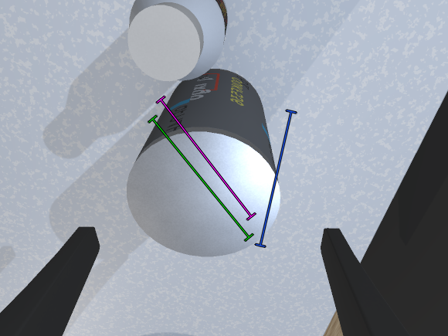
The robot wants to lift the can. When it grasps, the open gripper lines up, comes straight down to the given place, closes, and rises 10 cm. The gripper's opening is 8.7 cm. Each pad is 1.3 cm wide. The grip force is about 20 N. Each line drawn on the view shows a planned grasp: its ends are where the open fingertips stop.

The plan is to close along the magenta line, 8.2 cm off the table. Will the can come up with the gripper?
Yes
